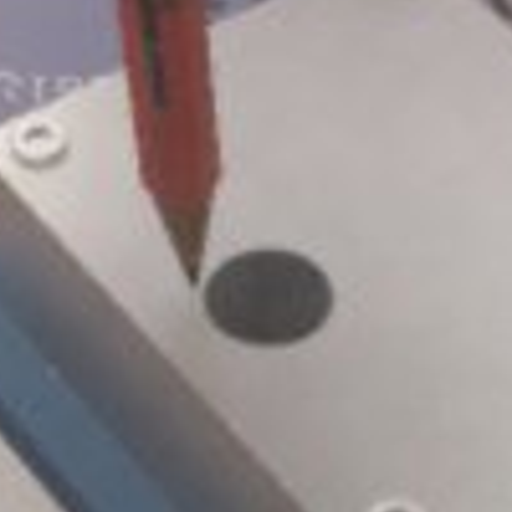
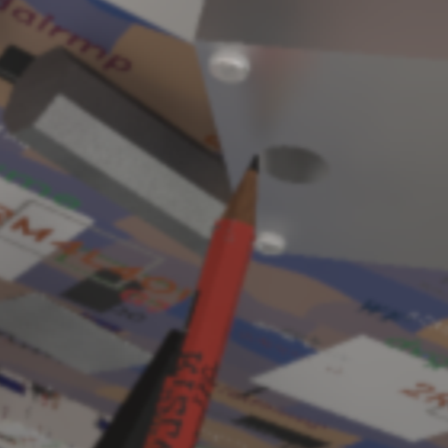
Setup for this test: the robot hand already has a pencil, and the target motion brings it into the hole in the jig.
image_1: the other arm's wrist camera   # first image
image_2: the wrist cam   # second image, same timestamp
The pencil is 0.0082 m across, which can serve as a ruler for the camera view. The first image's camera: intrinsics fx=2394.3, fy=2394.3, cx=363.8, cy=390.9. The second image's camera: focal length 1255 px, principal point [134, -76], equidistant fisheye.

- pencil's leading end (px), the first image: [193, 285]
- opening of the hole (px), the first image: [268, 296]
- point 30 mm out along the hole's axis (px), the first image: [268, 91]
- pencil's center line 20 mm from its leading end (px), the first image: [178, 152]
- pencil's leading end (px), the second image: [256, 155]
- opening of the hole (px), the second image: [293, 165]
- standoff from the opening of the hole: 1.4 mm
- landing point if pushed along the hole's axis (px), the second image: [258, 148]
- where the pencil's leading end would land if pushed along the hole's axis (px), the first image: [194, 294]
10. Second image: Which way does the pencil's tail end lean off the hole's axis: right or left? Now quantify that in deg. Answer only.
left, 2.9 degrees
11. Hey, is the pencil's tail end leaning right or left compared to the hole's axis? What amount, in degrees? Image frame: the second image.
left, 2.9 degrees
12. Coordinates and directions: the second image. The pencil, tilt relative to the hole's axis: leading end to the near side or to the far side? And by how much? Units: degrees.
far side, 0.9 degrees
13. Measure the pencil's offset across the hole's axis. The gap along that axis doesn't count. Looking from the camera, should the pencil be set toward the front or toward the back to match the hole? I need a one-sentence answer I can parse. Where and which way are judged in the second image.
It should be set toward the back.
